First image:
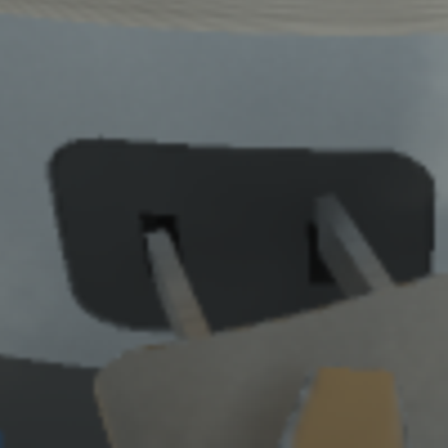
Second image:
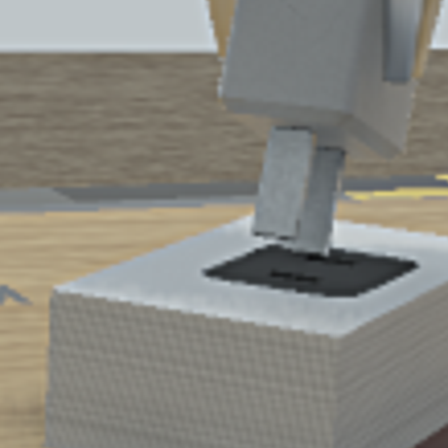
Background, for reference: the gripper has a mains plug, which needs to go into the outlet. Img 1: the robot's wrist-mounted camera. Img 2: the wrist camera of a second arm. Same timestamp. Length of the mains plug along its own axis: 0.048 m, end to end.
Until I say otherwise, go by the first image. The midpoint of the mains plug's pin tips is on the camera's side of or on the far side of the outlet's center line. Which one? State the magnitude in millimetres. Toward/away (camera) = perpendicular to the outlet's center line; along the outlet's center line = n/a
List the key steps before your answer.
The first image: leading end at [243, 240], outlet at [244, 251]
The second image: leading end at [289, 246], outlet at [313, 268]
Let g be the gap along the axis, d the offset away from the first image's camera, and s the offset to the right in the first image
s ≈ -0.1 mm
In the first image it looks -0.9 mm out along the axis: 0.72 g + 0.69 d = -0.9
In the second image it looks 2.8 mm out along the axis: 0.98 g - 0.1 d + 0.19 s = 2.8
Solving: g = 2.5 mm, d = -3.9 mm
So: camera's side, 3.9 mm
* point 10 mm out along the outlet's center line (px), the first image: [238, 342]
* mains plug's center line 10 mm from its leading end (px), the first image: [290, 329]
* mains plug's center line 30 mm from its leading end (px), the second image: [329, 38]
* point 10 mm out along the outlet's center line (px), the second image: [317, 197]
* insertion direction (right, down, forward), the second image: [-0.06, 0.98, 0.19]
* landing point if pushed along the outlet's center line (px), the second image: [288, 264]
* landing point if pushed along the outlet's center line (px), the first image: [245, 218]
